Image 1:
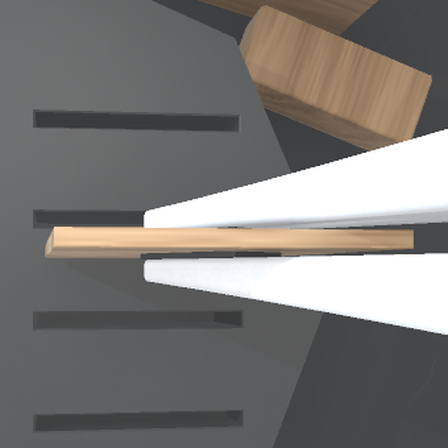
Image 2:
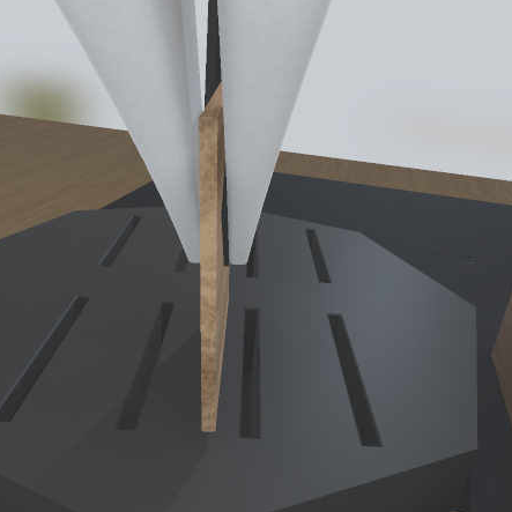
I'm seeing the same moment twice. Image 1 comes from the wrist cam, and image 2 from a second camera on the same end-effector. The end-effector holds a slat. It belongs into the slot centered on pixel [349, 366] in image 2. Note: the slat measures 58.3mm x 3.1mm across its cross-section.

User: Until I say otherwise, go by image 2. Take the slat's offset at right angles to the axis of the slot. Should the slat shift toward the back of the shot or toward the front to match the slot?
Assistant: Toward the back
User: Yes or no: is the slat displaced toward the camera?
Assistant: Yes
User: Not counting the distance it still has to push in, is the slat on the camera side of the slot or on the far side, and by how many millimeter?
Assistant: On the camera side, 7.2 mm.
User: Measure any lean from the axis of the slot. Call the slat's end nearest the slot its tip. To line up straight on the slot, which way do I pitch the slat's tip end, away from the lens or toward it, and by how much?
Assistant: Toward the lens, 2°
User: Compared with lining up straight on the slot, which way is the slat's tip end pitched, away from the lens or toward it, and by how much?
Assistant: Away from the lens, 2°
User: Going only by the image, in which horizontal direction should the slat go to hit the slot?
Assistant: Rightward
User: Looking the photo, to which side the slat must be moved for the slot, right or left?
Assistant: Right
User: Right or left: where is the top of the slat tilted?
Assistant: left
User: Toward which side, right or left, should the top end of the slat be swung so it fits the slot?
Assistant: right
